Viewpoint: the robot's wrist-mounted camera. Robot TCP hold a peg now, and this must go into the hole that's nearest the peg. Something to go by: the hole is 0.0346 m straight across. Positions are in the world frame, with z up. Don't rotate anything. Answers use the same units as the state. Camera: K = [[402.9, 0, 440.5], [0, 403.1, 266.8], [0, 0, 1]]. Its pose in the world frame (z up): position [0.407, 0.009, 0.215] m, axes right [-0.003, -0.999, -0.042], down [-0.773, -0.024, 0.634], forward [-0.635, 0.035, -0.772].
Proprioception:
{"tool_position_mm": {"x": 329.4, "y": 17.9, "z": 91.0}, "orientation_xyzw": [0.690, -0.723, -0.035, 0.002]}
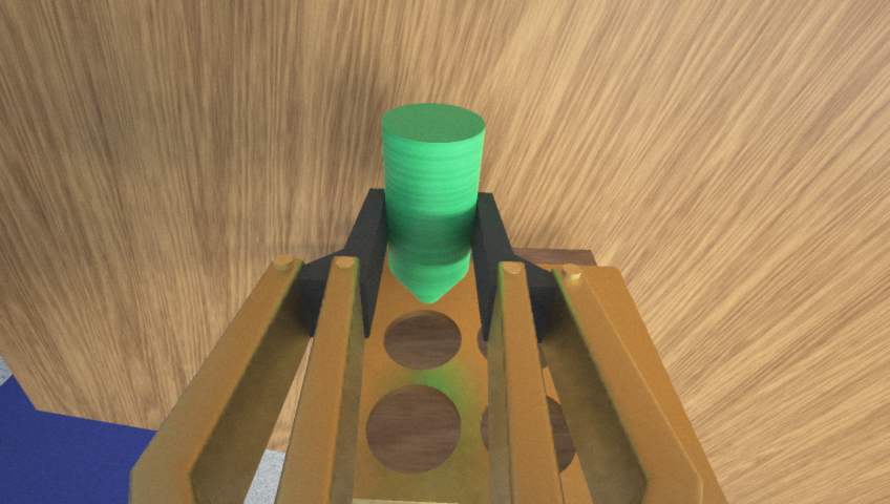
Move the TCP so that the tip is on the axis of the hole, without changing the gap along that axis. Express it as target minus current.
{"x": 0.0, "y": 2.5, "z": 3.2}
